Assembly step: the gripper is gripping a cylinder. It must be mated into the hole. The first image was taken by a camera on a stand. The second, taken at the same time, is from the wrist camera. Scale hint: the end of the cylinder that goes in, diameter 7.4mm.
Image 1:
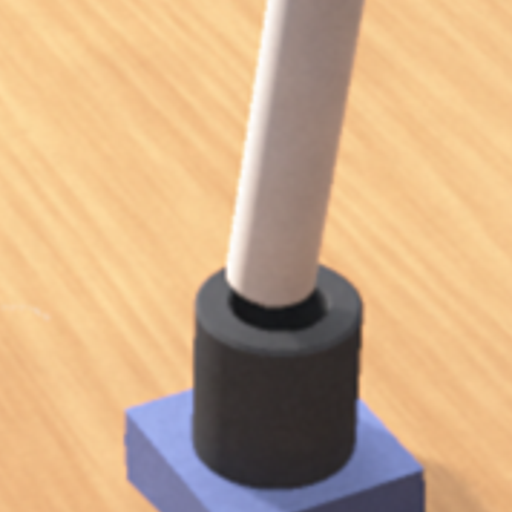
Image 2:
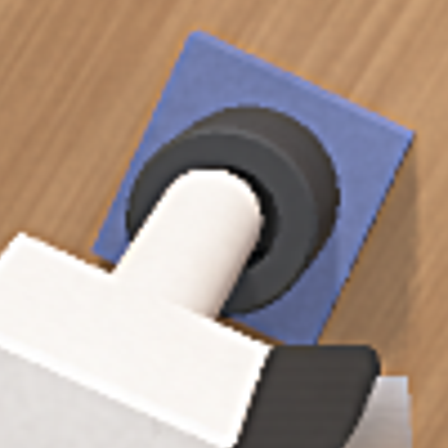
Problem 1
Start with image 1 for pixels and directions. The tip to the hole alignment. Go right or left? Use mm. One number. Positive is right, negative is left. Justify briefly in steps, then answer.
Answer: Tip at (269, 285), hole at (279, 301)
Gap along the axis ≈ 1.5 mm
Pushed straight in, it lands at (269, 299)
Its miss has a component of 10.6 px left
Scale that way ≈ 12.08 px/mm
Offset = 10.6 / 12.08 = 0.9 mm
Answer: 0.9
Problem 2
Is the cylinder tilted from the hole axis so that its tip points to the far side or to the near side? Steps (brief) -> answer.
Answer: Tip at (269, 285)
20 mm back along its center line: (301, 96)
If it were straight, that would be at (276, 83)
The difference has a component of 9.6 px to the near side
At about 6.8 px/mm, that's 9.6 / 6.8 = 1.4 mm
Its back end leans asin(1.4 / 20) = 4° that way, so its tip points to the far side
Answer: far side
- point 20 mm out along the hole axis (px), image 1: (287, 101)
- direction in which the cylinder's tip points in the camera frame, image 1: [-0.23, 0.74, 0.63]
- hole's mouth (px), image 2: (220, 223)
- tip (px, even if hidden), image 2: (212, 214)
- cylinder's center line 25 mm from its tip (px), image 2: (152, 315)
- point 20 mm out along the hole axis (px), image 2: (174, 267)
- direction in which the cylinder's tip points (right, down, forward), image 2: [0.04, -0.26, 0.96]
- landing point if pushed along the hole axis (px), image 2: (215, 211)
